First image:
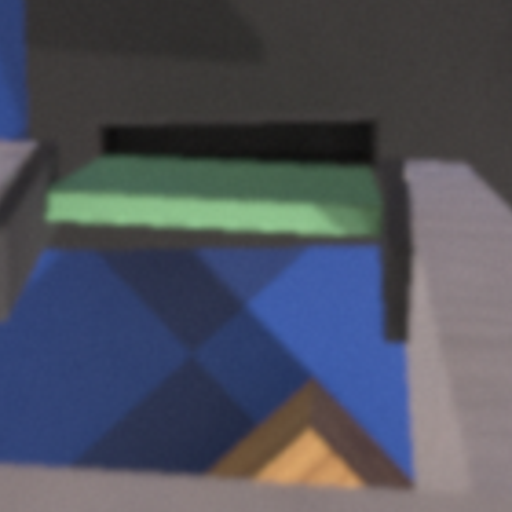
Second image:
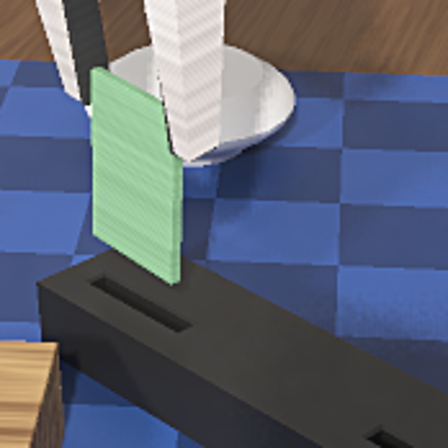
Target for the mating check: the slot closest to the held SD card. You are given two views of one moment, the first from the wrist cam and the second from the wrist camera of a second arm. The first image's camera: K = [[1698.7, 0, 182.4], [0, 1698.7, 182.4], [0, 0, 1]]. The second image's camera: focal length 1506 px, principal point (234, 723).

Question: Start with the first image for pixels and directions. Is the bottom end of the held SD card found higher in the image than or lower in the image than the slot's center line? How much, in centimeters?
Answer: lower, 0.15 cm
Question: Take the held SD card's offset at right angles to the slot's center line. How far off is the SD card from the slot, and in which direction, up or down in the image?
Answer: 1.5 mm down
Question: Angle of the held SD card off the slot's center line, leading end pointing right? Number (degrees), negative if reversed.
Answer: -1.1
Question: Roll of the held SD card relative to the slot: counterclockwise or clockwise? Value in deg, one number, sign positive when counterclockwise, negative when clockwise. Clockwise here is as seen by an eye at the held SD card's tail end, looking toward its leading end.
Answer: -3.8
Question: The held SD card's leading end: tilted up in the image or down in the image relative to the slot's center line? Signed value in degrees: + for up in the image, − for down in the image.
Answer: -2.3
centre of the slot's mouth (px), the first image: (234, 145)
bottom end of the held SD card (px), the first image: (235, 174)
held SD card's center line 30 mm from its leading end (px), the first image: (214, 209)
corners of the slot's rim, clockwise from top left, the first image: (98, 125), (372, 120), (372, 165), (99, 170)
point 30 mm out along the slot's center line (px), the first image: (207, 187)
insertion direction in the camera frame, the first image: [0.10, -0.13, 0.99]
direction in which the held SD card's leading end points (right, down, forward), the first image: [0.08, -0.09, 0.99]
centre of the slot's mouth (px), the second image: (140, 301)
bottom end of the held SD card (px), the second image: (135, 258)
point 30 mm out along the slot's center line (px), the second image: (135, 153)
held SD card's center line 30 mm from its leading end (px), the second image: (136, 101)
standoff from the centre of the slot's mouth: 1.01 cm
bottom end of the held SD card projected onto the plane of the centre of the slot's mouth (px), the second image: (137, 305)
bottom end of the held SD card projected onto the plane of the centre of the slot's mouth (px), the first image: (242, 160)
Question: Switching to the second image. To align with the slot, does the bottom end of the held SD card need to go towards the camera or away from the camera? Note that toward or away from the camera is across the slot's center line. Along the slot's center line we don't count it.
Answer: away
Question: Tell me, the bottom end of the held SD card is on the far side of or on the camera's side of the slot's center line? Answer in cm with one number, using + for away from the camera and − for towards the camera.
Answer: -0.15
